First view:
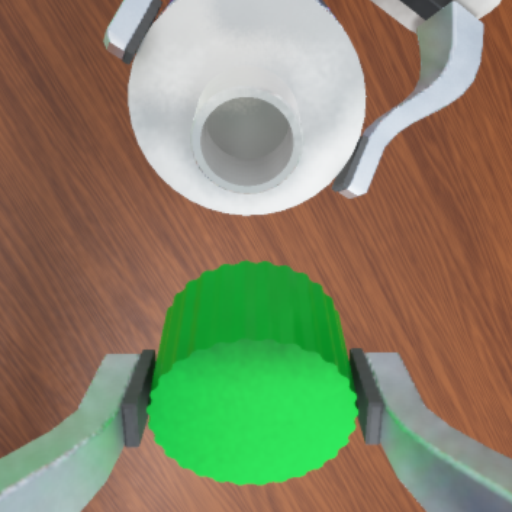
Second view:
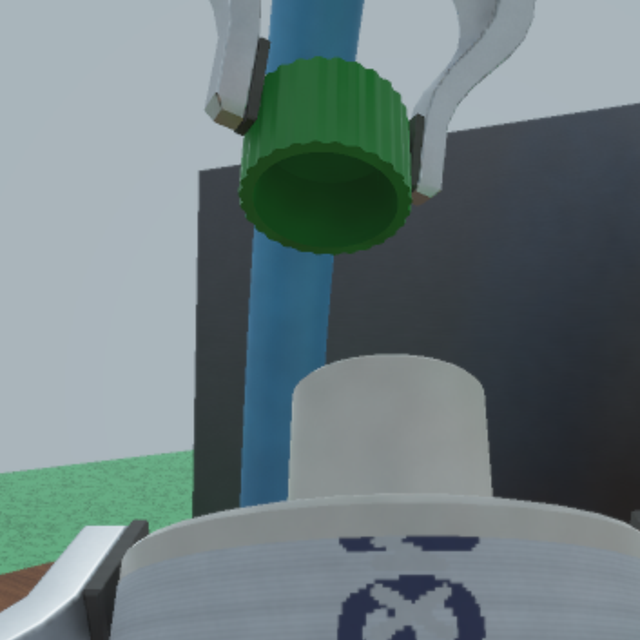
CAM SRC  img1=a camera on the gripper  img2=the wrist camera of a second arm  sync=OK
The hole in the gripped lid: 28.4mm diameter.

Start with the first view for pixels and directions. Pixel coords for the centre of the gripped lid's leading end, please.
(252, 334)
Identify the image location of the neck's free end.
(247, 143)
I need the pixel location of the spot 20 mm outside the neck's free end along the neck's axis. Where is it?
(246, 177)
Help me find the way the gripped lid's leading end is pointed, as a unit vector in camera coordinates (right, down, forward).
[-0.03, -0.54, 0.84]
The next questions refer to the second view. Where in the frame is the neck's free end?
(388, 396)
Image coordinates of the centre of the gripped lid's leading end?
(326, 204)
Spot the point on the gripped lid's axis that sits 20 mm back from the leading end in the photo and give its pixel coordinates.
(328, 128)
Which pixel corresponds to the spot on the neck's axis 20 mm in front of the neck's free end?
(386, 282)
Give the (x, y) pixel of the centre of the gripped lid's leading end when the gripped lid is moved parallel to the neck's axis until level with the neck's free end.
(319, 437)
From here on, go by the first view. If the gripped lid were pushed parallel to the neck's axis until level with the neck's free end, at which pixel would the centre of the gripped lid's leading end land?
(252, 214)
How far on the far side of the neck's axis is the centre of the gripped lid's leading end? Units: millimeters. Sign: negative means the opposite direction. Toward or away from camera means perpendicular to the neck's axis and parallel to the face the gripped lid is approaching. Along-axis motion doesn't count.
20
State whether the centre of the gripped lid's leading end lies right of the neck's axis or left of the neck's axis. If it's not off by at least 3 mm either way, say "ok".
ok
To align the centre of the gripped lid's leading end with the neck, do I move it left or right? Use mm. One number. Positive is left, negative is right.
2
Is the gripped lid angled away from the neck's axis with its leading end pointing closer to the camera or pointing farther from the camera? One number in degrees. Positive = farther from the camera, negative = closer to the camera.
0
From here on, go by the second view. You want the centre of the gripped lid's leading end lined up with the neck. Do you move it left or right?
right
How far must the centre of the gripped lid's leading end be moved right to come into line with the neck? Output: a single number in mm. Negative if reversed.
11
